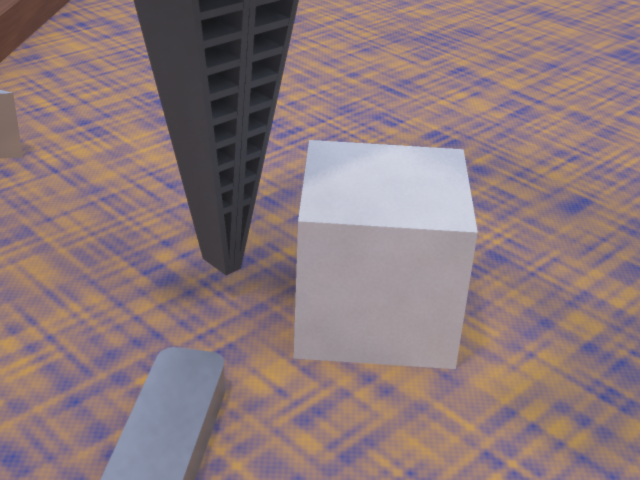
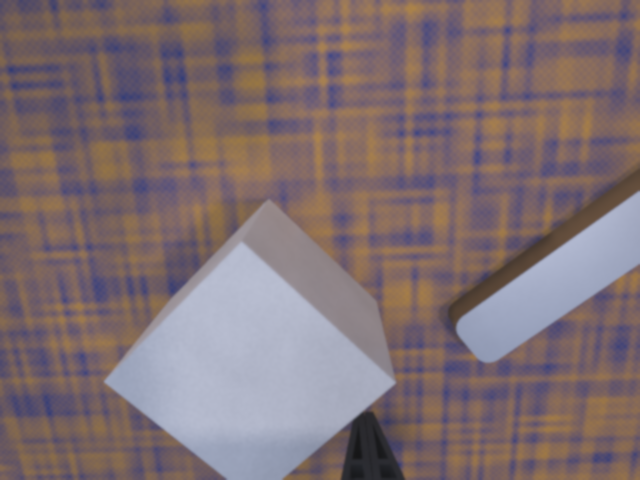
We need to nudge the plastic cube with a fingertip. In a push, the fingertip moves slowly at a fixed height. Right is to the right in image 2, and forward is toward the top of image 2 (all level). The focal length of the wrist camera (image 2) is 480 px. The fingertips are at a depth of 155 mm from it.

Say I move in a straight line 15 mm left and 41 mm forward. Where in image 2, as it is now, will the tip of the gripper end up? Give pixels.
(316, 310)

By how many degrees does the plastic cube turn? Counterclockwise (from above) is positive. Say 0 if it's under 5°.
29

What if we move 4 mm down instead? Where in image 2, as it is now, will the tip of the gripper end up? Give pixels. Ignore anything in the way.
(363, 420)

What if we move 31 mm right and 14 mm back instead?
(458, 465)
